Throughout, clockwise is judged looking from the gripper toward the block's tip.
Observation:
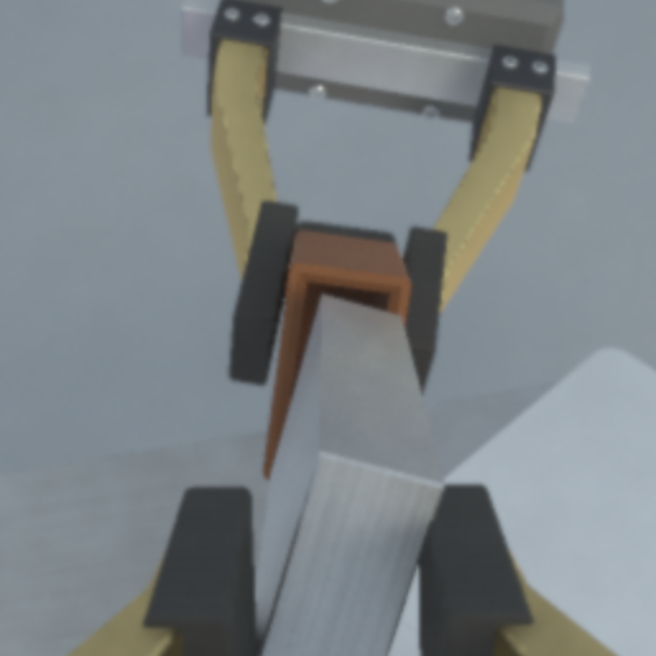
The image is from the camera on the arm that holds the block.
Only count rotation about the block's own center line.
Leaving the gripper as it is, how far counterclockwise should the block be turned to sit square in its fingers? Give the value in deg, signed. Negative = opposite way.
+16.6
